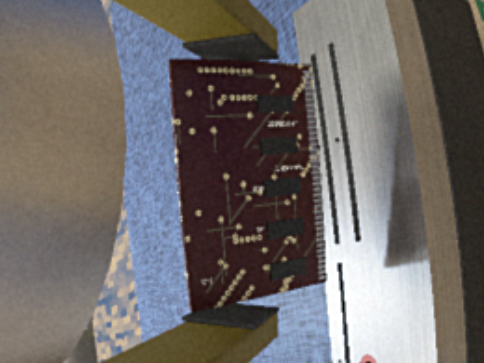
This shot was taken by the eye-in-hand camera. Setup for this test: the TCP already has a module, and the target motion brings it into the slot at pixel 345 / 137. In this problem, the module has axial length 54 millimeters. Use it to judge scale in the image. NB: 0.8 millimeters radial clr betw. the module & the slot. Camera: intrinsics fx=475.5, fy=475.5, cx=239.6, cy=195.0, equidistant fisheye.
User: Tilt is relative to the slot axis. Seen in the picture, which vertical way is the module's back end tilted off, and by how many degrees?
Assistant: Down, 6°
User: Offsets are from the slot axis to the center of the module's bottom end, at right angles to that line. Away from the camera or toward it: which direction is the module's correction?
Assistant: Away from the camera.
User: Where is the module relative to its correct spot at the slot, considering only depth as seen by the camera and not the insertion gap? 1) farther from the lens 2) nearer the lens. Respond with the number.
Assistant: 2
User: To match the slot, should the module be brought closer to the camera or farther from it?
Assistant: Farther
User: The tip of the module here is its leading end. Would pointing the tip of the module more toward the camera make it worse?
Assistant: Yes
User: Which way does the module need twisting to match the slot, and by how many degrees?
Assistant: Counterclockwise, 10°
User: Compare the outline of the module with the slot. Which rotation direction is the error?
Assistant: Clockwise
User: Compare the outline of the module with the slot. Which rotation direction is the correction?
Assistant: Counterclockwise
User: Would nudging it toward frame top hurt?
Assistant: No
